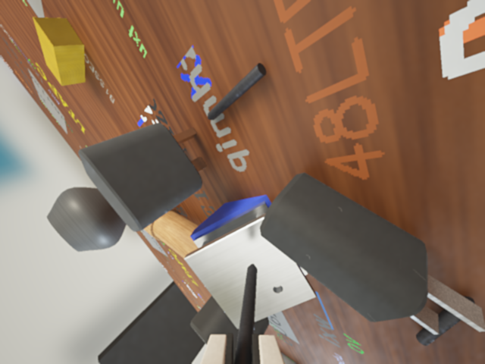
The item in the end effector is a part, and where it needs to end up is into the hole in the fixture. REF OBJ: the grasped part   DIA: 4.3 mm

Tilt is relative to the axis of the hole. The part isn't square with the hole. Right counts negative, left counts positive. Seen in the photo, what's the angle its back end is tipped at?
4.5°

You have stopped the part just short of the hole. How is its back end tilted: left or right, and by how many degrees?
Left, 4.5°

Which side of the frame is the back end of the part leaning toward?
Left

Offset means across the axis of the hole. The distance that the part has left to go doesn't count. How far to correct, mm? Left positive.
-10 mm

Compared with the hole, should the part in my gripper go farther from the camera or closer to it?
It should go farther from the camera.

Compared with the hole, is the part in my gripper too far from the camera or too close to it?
It's too close to the camera.

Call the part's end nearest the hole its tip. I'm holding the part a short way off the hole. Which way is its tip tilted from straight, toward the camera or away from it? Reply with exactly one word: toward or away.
toward
